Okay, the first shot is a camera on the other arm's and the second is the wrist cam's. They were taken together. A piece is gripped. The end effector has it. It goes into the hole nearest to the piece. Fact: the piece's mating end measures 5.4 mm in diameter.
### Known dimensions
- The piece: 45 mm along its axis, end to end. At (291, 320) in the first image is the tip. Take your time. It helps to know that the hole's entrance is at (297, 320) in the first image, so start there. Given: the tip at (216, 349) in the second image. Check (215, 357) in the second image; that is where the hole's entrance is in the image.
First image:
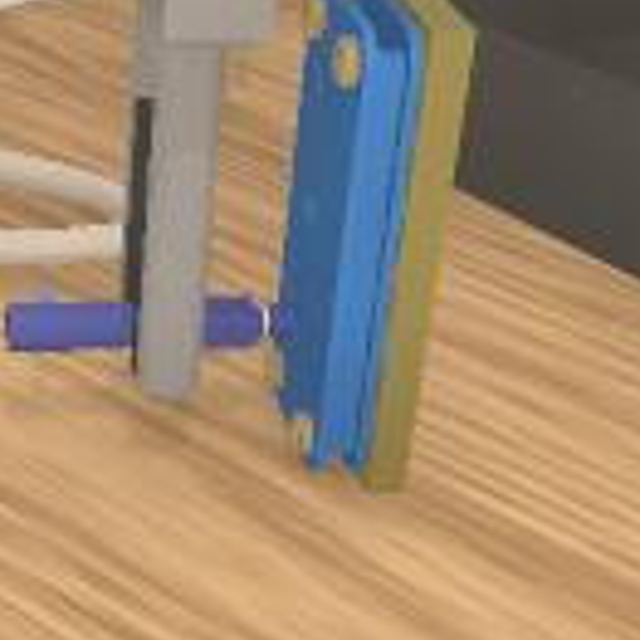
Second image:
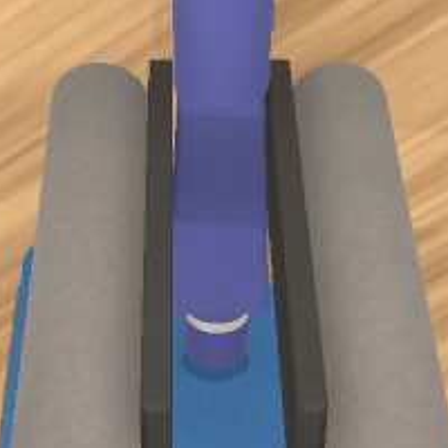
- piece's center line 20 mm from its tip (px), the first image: (166, 323)
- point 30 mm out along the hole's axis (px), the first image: (109, 325)
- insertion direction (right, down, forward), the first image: [0.98, -0.03, 0.21]
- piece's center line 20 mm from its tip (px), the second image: (219, 159)
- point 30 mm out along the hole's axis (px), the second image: (221, 62)
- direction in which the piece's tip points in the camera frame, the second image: [0.00, 0.82, 0.57]
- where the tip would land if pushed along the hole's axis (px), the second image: (216, 357)
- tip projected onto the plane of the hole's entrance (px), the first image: (297, 320)
